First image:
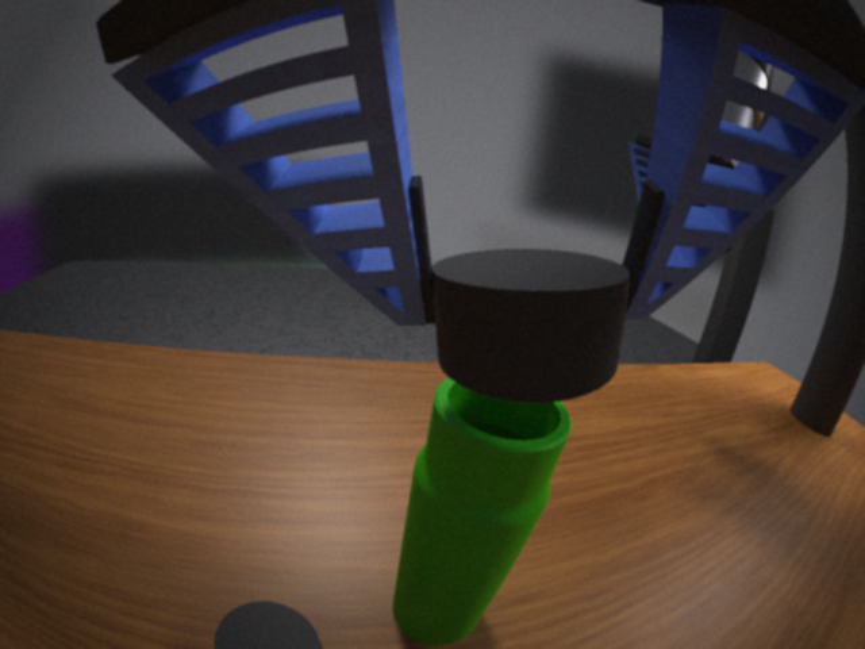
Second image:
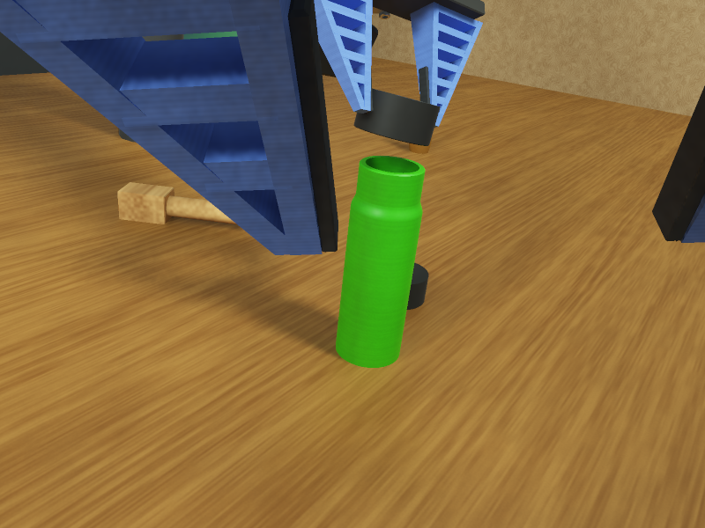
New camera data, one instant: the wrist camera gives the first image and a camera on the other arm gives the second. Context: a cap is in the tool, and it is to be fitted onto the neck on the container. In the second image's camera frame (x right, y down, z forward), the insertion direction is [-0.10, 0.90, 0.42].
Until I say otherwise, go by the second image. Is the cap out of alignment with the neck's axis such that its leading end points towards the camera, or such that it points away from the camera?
Towards
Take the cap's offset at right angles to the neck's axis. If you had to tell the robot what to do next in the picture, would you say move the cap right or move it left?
I'd say move it right.
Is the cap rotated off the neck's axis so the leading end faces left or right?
Left
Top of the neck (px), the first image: (505, 403)
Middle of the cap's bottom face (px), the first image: (528, 353)
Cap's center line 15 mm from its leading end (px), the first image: (530, 264)
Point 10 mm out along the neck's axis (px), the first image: (518, 355)
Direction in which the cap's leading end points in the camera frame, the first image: [0.05, 0.93, 0.36]
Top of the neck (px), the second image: (392, 164)
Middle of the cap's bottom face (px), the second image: (391, 135)
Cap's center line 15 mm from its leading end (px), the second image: (401, 96)
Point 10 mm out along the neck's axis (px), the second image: (395, 139)
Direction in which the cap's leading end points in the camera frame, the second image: [-0.25, 0.93, 0.28]
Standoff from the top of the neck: 11.2 mm
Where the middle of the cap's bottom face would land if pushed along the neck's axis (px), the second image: (387, 163)
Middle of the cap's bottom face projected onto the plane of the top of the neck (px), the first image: (512, 409)
